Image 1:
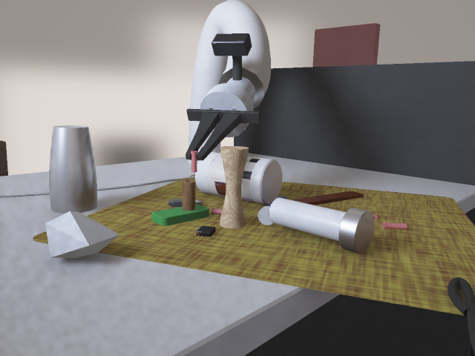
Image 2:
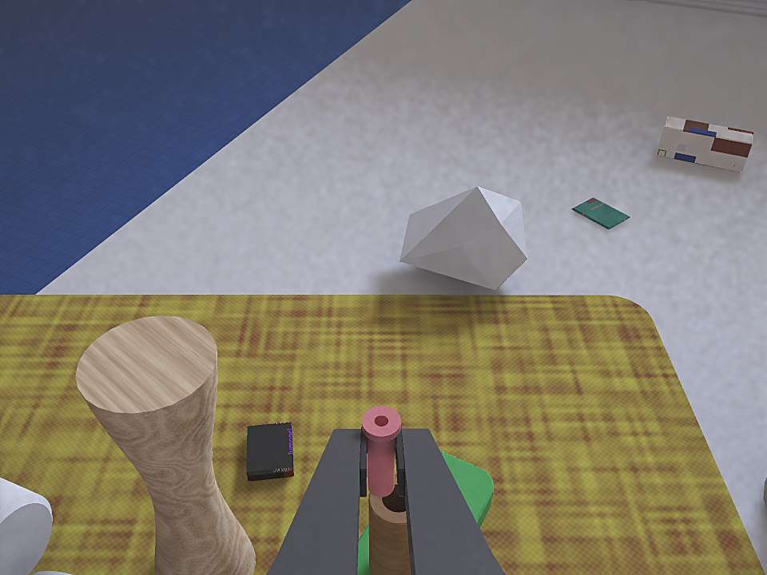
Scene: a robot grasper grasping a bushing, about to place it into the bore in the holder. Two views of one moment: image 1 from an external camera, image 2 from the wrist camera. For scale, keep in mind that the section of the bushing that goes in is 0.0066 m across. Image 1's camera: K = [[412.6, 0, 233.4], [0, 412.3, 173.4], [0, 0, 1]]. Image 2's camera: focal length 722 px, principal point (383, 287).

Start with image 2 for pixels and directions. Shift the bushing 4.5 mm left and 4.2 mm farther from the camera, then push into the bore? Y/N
No. That move goes the wrong way. Shift the bushing 4.5 mm right and 4.2 mm farther from the camera. Then slide it straight in.
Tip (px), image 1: (194, 171)
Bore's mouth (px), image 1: (189, 181)
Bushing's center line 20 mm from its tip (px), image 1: (194, 155)
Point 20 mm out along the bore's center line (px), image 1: (189, 164)
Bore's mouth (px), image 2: (398, 498)
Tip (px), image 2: (381, 485)
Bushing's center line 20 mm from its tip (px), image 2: (381, 433)
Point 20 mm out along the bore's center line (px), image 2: (399, 450)
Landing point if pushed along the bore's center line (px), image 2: (380, 511)
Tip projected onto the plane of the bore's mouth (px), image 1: (194, 180)
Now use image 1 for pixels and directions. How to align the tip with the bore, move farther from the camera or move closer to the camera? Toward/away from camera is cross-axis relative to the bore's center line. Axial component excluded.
Closer
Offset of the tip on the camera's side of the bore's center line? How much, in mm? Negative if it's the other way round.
-1.8
